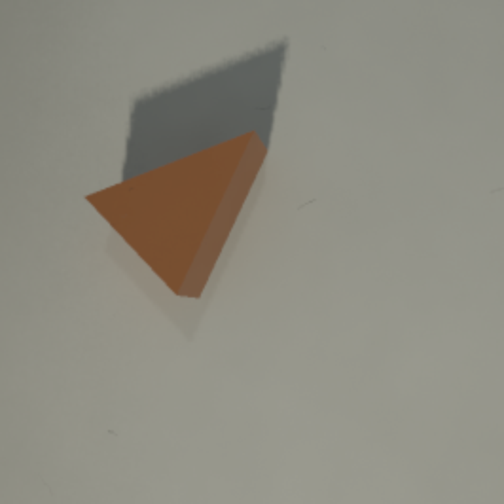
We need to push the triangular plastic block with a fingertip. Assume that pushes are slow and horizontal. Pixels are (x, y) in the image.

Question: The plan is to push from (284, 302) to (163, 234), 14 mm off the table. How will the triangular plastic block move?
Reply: It slides, and turns clockwise by about 35° (seen from above).
